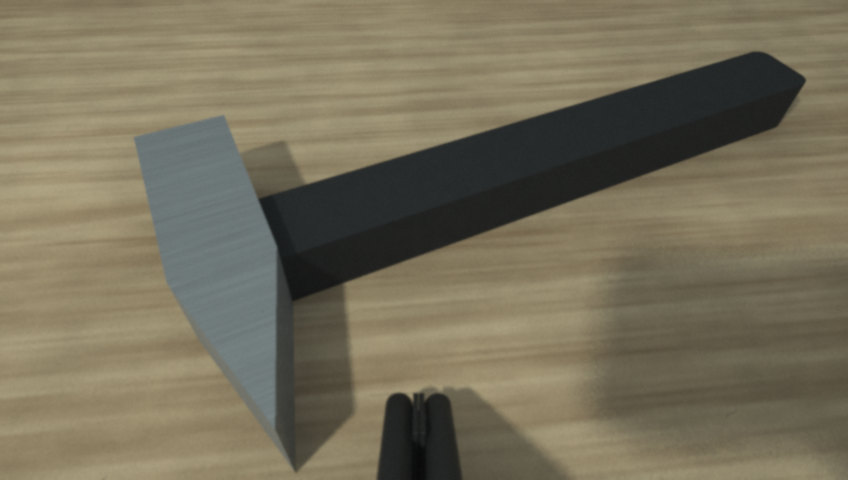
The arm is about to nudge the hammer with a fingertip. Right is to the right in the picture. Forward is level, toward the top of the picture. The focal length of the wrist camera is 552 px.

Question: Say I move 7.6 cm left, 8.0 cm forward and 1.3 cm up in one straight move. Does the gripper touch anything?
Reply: Yes
